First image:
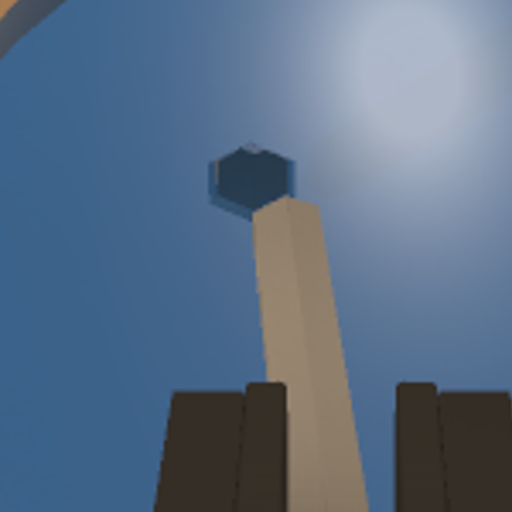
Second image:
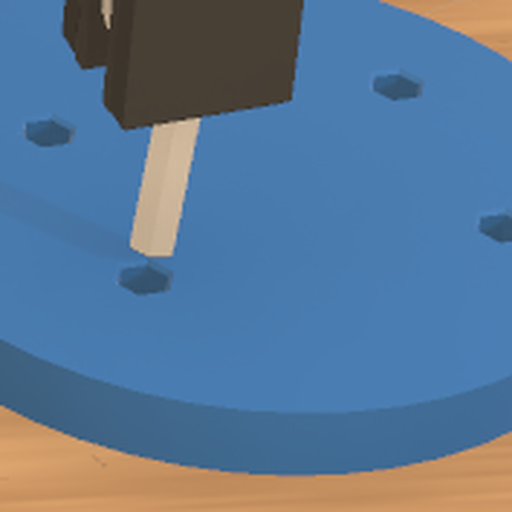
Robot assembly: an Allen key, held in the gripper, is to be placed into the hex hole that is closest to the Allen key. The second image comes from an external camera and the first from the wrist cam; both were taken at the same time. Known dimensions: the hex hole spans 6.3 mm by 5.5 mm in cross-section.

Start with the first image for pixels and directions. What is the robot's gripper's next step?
Swing the Allen key's tail end 6 deg left and 7 deg toward the camera, pivoting on its tip. Move the Allen key 0.26 cm left and 0.17 cm toward the camera. Then slide it straight in.
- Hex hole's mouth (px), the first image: (251,182)
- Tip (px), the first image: (285,219)
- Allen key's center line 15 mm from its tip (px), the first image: (311,412)
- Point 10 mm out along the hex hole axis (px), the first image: (247,287)
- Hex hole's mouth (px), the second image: (143,276)
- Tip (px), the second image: (151,248)
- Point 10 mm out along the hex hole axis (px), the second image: (153,205)
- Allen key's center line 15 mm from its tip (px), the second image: (174,131)
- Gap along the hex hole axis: 0.20 cm
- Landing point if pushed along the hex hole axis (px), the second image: (149,262)
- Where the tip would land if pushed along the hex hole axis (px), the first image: (285,200)

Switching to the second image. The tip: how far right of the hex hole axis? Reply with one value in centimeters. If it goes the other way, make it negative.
0.05
